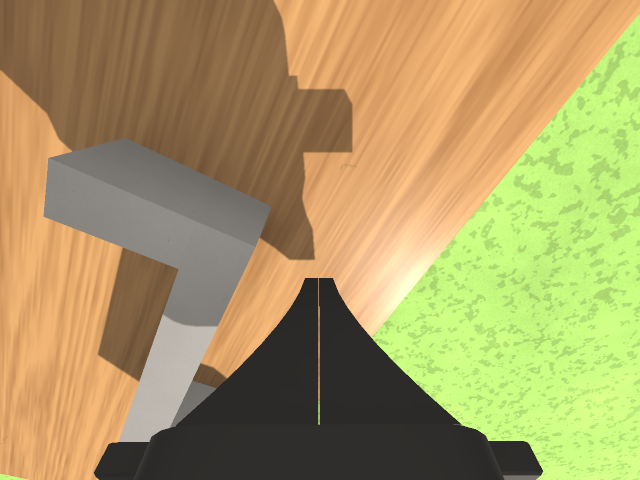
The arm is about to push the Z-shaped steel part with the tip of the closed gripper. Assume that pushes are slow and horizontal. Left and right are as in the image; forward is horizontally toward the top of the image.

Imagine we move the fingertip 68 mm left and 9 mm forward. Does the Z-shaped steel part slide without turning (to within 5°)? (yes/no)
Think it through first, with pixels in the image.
The push goes from (318, 289) to (131, 269).
In the image, it goes mostly left.
The center of mass is at (186, 340). Projected to the push's height, it's at (188, 335).
The push's line passes above the center of mass.
Pushing left, above the center of mass, turns it counterclockwise.
Answer: no
